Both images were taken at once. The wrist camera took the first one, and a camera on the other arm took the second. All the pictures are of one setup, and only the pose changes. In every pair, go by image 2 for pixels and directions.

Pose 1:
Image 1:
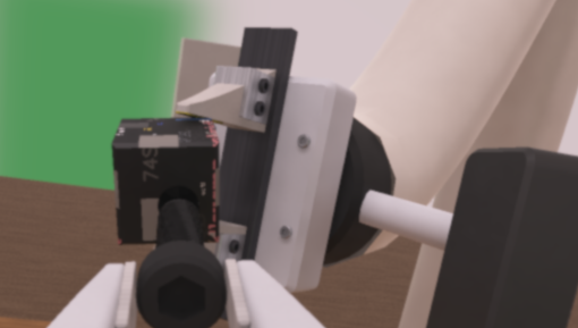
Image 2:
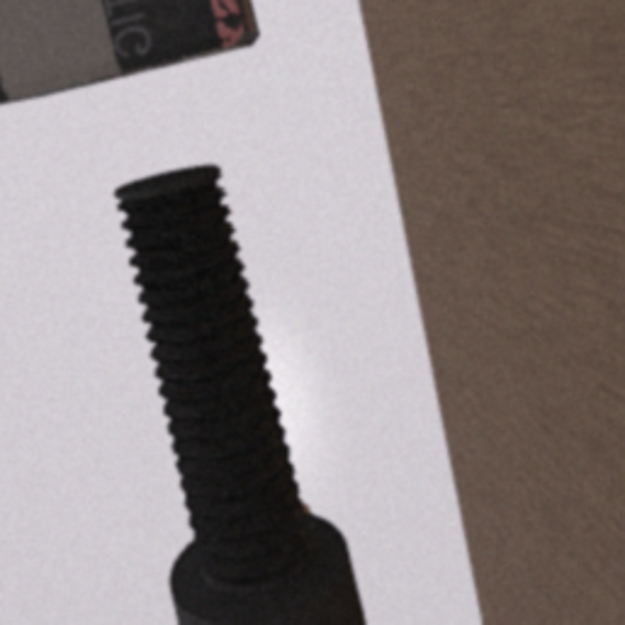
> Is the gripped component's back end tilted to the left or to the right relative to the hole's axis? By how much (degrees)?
0.0 deg
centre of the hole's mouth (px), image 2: (140, 70)
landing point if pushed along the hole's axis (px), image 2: (140, 70)

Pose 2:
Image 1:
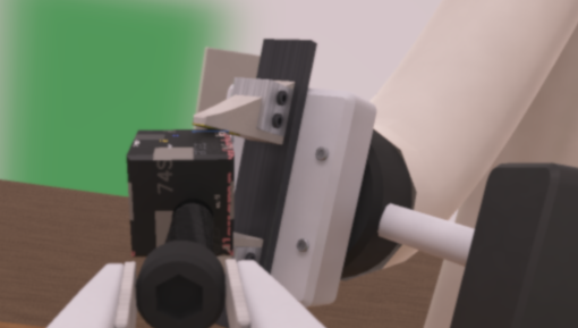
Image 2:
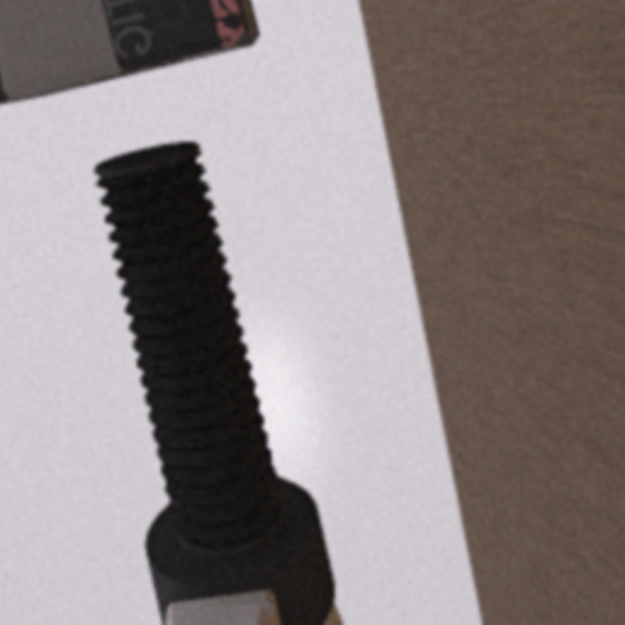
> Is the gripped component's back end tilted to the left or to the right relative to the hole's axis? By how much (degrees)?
left, 0.5 deg
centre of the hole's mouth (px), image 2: (140, 70)
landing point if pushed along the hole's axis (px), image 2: (126, 73)

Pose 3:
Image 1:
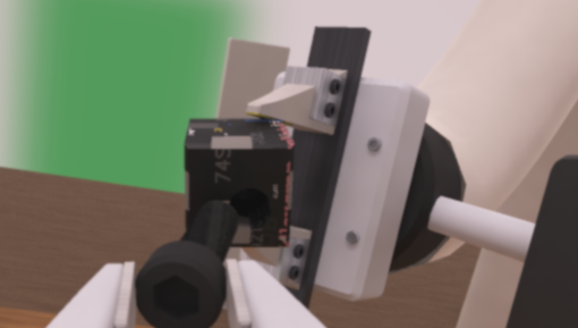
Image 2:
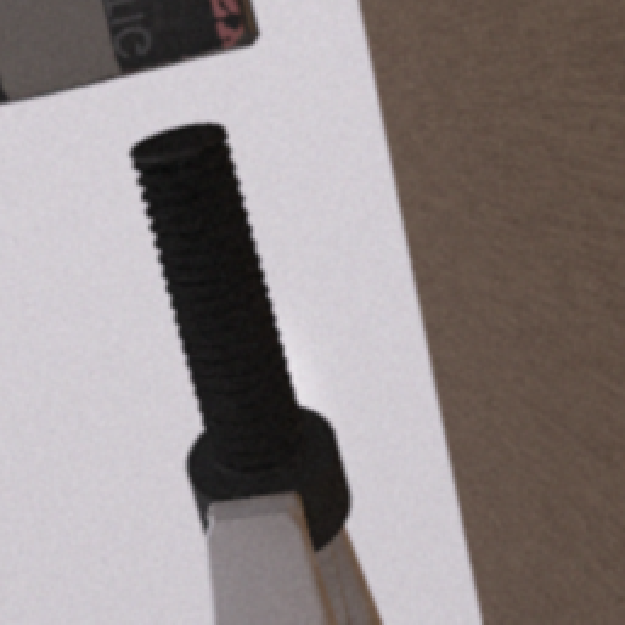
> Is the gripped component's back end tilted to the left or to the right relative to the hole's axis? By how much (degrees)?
right, 1.6 deg
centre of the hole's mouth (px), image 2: (140, 70)
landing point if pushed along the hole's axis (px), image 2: (159, 67)

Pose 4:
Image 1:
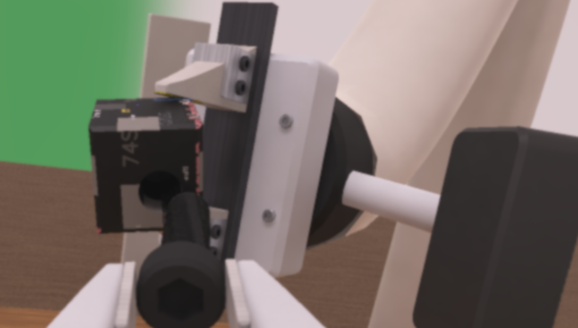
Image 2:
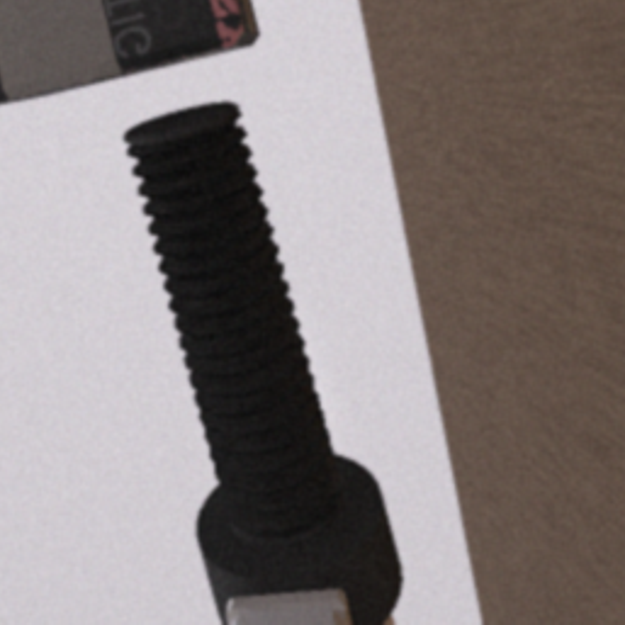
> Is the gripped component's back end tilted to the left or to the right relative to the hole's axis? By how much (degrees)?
right, 2.0 deg
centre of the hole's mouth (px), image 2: (140, 70)
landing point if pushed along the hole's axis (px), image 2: (166, 62)
